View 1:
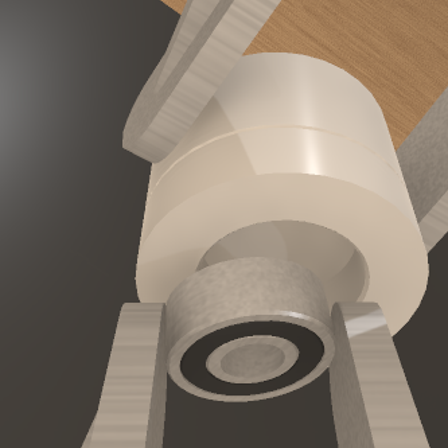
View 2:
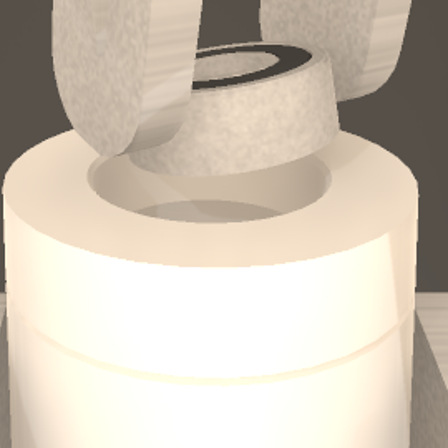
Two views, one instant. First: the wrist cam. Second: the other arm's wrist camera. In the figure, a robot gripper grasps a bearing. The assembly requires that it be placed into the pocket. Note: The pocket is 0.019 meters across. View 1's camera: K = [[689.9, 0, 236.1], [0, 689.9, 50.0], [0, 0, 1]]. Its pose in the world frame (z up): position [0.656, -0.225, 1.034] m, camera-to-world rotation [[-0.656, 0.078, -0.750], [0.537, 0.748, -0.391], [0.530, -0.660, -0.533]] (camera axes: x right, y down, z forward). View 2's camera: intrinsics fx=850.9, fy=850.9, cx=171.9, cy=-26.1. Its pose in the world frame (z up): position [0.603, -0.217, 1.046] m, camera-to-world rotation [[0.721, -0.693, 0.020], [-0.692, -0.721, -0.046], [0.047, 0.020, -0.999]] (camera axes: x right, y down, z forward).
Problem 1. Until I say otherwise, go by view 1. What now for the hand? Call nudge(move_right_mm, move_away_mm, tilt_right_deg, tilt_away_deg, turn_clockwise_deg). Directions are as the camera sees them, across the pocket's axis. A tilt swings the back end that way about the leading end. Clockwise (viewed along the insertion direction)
nudge(4.2, -1.7, -5, -7, 0)
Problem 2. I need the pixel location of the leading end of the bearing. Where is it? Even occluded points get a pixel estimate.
[245, 306]
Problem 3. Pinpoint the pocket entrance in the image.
[281, 284]
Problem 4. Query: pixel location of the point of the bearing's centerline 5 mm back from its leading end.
[251, 348]
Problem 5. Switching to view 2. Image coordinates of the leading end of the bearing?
[233, 137]
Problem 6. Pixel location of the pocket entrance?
[208, 171]
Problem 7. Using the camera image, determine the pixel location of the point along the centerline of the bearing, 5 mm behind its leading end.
[224, 81]
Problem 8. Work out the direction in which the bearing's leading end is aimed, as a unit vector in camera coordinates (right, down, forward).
[0.15, 0.98, 0.10]
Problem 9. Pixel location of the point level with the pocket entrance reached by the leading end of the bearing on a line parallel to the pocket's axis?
[232, 154]
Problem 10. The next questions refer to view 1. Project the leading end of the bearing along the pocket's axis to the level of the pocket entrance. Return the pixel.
[245, 295]
